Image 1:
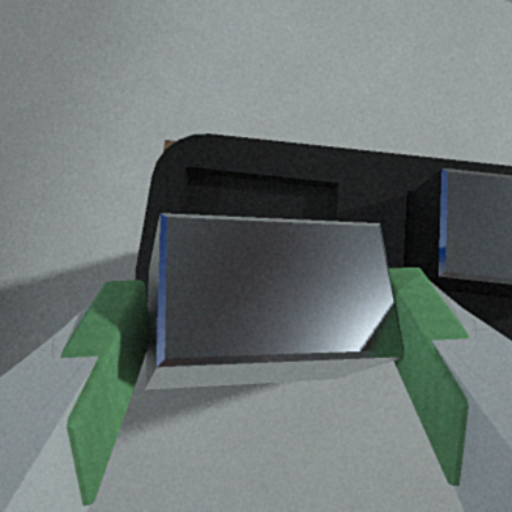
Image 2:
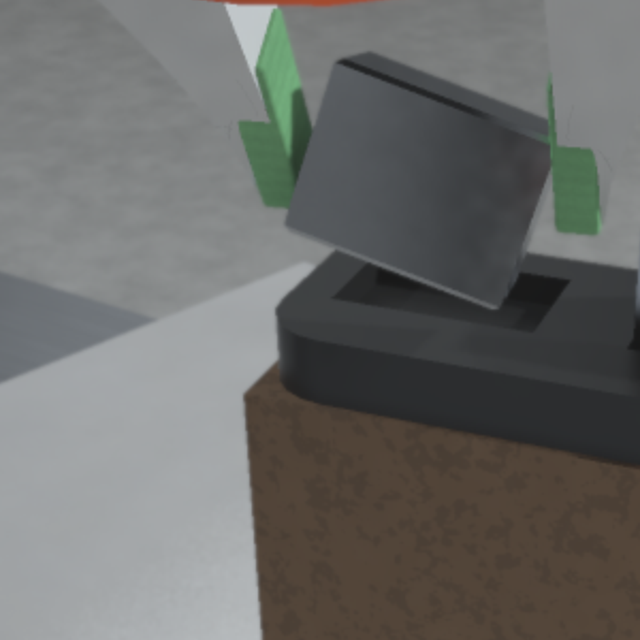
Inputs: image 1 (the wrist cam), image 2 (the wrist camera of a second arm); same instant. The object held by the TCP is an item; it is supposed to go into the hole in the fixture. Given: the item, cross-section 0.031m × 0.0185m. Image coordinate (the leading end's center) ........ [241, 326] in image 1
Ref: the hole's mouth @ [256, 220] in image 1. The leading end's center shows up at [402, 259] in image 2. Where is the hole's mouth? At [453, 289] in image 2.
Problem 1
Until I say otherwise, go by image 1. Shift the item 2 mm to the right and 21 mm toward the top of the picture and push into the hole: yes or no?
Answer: No. Tilt the item's rear end 16 degrees to the left and 14 degrees toward the bottom of the picture, pivoting on its leading end. Roll it 9 degrees clockwise, as seen from its rear end. Then make that move, and slide it straight in.
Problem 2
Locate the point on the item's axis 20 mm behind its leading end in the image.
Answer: [276, 292]
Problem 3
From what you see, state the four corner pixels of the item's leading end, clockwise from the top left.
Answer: [153, 276], [316, 278], [329, 375], [150, 384]
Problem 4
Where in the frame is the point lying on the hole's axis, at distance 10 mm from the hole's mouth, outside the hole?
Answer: [256, 210]
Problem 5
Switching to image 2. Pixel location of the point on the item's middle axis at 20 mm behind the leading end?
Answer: [449, 122]
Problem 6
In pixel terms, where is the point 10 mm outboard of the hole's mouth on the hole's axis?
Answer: [453, 229]
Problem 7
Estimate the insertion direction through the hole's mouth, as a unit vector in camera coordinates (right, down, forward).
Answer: [-0.03, 0.85, 0.52]
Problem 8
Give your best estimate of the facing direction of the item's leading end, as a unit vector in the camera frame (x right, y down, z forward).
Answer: [-0.34, 0.88, 0.33]
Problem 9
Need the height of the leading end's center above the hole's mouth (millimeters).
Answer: 14 mm
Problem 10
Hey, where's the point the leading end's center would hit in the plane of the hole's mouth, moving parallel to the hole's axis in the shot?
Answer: [403, 346]
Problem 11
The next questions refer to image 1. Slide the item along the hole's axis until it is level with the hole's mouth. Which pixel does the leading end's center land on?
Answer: [244, 324]
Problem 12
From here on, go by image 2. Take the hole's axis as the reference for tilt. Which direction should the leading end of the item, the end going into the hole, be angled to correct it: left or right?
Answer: right
